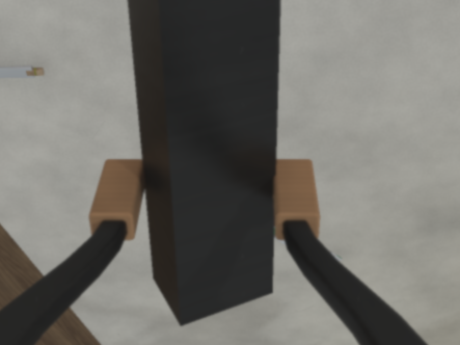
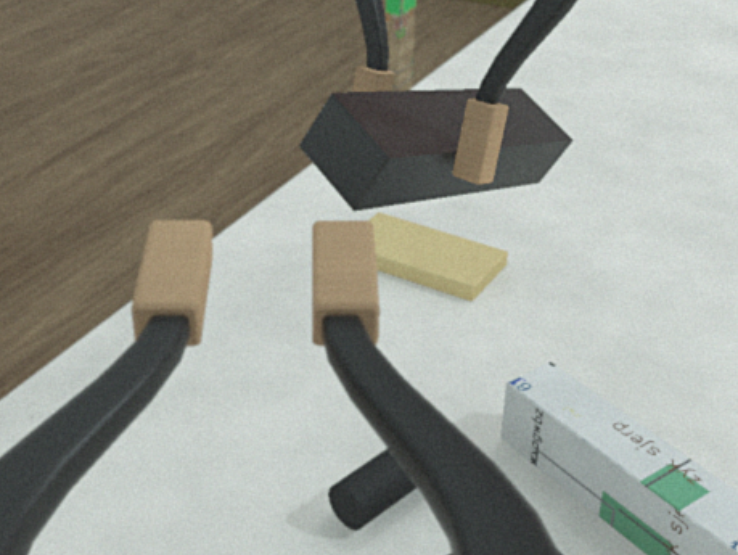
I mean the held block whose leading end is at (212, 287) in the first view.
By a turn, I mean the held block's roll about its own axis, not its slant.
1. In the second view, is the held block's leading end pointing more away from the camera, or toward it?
Toward

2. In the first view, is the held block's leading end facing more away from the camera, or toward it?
Away

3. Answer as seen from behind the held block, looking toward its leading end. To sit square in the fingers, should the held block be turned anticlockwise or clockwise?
Clockwise

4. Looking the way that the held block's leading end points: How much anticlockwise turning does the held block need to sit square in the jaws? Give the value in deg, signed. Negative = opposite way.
-27

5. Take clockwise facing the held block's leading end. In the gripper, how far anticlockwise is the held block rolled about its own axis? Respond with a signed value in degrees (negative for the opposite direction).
-27
